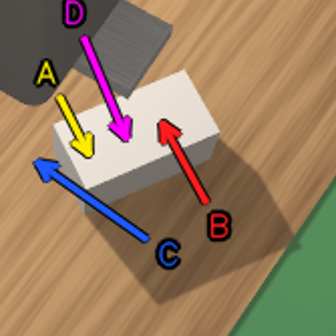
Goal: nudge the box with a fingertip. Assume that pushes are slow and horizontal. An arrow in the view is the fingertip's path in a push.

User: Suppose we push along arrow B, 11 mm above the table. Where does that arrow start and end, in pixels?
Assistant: From [205, 201] to [162, 123]

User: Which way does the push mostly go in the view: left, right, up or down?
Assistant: up

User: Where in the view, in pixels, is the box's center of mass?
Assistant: [133, 142]

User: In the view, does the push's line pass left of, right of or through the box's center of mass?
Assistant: Right of it

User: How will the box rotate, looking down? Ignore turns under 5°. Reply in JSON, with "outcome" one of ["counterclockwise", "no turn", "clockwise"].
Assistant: {"outcome": "counterclockwise"}
